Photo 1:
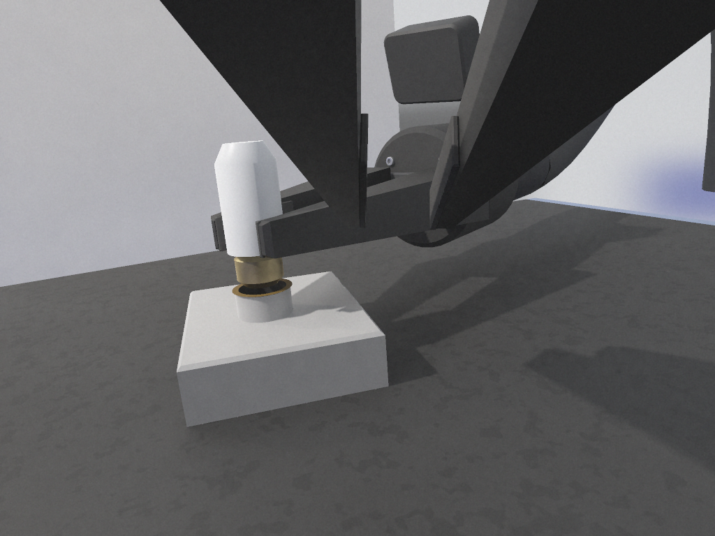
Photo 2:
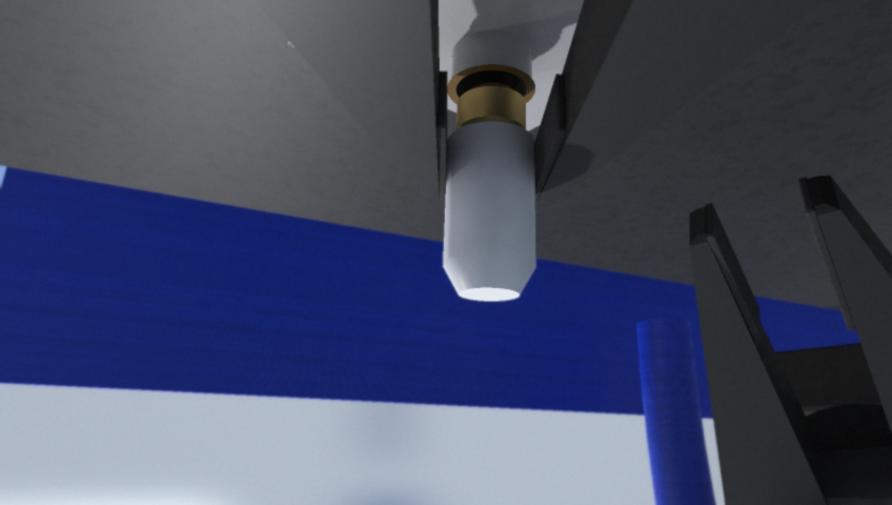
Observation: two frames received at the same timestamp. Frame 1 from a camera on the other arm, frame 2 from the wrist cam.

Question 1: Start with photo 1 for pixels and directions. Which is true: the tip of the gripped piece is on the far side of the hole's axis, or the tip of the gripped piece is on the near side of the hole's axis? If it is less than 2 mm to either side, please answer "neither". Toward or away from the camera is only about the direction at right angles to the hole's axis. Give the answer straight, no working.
neither
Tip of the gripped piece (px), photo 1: (261, 283)
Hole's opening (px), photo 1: (262, 287)
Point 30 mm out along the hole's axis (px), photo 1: (252, 212)
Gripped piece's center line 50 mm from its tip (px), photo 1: (244, 155)
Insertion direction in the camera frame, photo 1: [0.07, 0.96, 0.27]
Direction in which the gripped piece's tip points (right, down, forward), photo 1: [0.07, 0.96, 0.28]
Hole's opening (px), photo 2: (491, 90)
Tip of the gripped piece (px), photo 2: (491, 96)
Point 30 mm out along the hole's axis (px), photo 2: (489, 193)
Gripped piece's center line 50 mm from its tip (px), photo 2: (489, 276)
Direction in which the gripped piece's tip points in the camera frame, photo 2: [0.04, -0.96, 0.29]
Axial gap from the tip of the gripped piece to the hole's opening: 0.16 cm
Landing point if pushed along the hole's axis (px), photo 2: (491, 90)
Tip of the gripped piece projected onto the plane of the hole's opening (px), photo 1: (262, 287)
